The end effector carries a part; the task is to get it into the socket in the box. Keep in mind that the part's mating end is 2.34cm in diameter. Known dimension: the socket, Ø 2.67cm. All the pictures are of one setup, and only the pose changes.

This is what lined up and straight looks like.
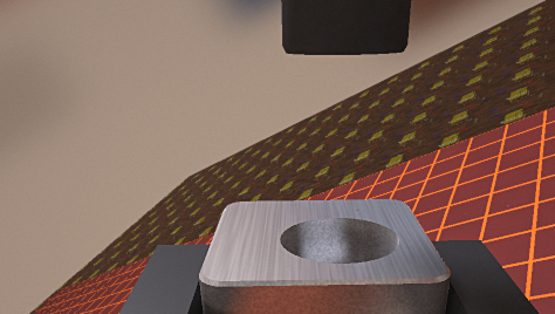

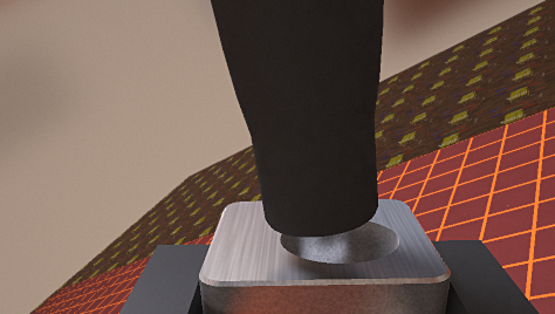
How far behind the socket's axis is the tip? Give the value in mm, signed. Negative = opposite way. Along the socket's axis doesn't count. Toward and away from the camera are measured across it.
-6
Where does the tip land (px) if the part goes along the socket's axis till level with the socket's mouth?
(321,249)

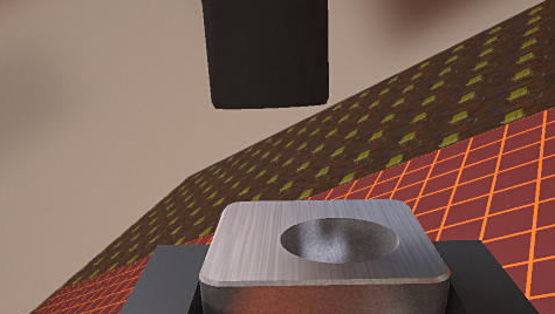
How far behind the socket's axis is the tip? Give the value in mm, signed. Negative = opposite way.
1
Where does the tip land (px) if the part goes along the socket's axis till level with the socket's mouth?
(275,237)

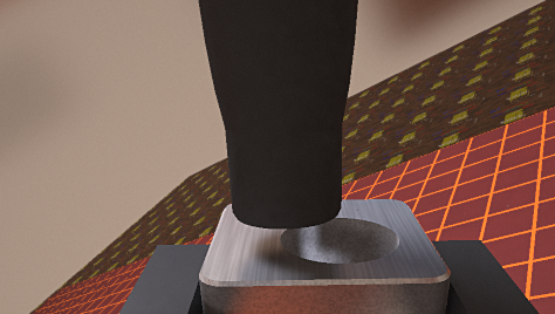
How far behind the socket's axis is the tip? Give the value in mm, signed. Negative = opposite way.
-2
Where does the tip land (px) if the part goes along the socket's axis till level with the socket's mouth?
(287,242)

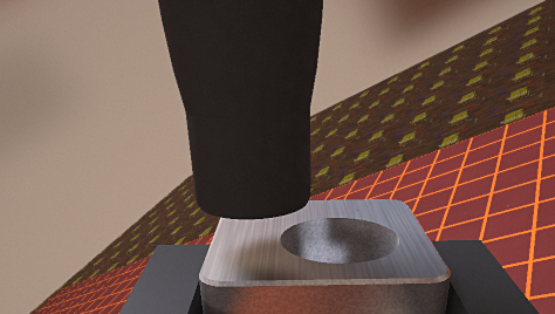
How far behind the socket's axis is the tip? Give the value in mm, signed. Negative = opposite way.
-5
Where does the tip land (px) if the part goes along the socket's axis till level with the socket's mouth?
(256,248)

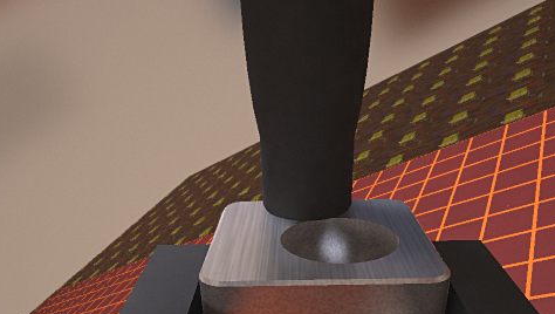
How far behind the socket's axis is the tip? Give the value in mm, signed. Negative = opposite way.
22
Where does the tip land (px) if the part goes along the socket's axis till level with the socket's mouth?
(307,206)

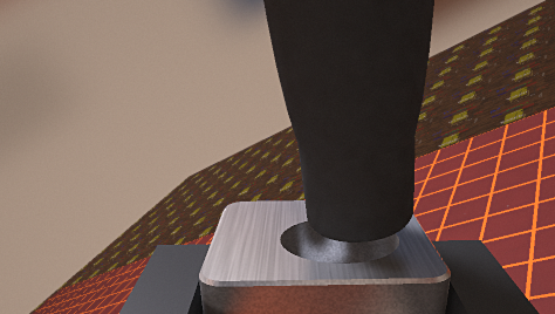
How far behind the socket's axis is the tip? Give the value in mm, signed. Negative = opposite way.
2
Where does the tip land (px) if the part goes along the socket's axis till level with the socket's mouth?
(358,236)

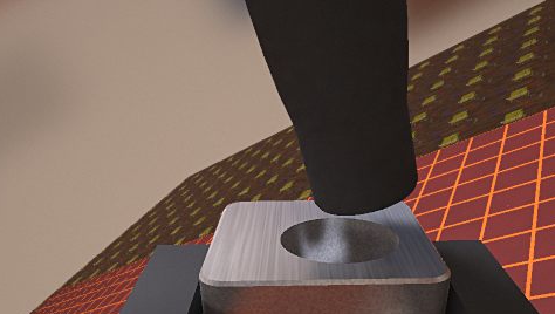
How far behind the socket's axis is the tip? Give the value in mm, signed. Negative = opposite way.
5
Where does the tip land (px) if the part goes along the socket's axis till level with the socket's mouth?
(363,230)
